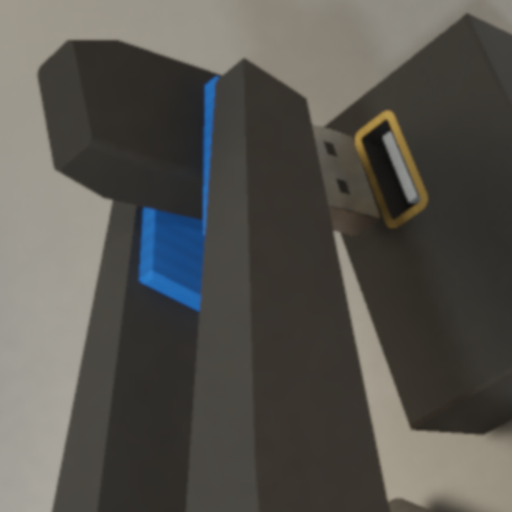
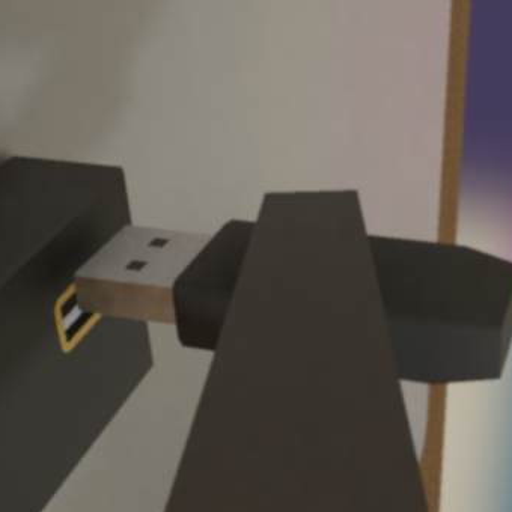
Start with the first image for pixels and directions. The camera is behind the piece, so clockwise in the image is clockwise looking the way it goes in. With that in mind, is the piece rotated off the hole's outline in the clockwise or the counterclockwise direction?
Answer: It's rotated off in the clockwise direction.

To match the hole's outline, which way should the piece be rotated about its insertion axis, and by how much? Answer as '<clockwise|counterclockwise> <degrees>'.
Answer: counterclockwise 2.0

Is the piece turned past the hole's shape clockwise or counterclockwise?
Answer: clockwise

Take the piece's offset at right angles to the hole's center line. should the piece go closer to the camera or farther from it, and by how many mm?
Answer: closer to the camera, 3 mm

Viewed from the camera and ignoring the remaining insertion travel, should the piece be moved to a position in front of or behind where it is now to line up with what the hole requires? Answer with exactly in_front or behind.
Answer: in_front

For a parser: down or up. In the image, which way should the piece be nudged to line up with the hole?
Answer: up

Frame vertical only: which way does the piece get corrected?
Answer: Toward the top
